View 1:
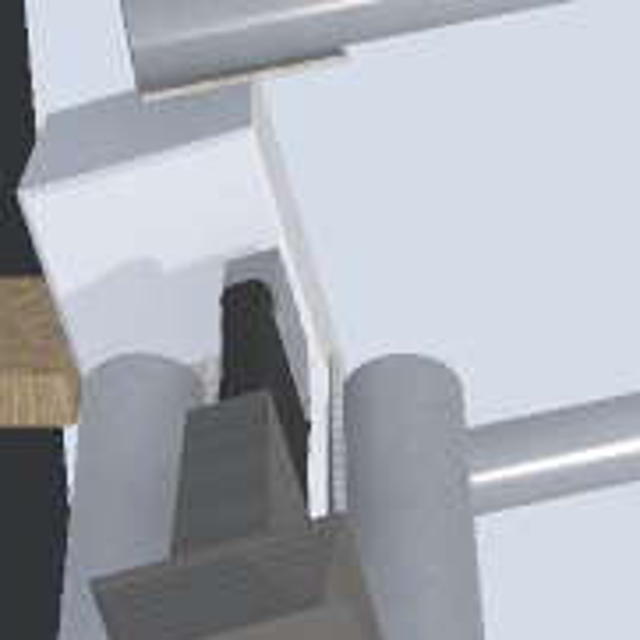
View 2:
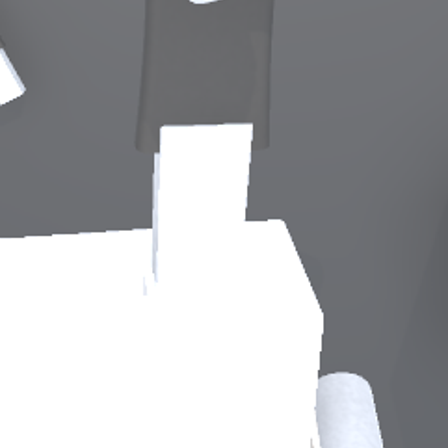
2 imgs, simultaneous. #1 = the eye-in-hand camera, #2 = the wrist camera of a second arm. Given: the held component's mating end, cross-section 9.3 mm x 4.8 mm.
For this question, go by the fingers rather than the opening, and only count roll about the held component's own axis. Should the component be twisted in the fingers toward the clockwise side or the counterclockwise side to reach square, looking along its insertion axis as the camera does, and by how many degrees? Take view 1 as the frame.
the clockwise side, 17 degrees
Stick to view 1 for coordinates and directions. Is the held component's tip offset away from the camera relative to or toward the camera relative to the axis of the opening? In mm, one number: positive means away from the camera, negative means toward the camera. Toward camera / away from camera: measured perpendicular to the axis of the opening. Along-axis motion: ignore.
-11.5
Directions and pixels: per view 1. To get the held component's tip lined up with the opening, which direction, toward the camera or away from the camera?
Away
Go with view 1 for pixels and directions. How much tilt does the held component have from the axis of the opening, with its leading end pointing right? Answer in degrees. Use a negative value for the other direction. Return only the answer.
1
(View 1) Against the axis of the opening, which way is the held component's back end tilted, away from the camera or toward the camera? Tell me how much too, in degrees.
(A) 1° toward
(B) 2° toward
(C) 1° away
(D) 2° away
B
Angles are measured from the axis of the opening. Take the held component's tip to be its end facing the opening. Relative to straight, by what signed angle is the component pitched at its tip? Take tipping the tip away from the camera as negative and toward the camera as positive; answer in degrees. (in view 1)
-2°
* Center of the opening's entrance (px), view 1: (236, 408)
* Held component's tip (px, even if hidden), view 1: (266, 301)
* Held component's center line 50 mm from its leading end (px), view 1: (263, 523)
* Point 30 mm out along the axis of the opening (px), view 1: (233, 548)
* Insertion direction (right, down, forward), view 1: [-0.02, -0.34, 0.94]
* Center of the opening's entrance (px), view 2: (101, 285)
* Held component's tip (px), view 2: (194, 279)
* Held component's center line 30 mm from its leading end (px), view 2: (208, 19)
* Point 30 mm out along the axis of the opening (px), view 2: (90, 40)
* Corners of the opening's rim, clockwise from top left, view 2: (55, 274), (142, 268), (148, 296), (57, 302)
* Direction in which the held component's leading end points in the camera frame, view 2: [-0.02, 0.80, 0.59]
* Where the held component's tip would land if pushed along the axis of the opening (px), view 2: (194, 306)
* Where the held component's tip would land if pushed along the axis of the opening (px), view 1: (266, 288)
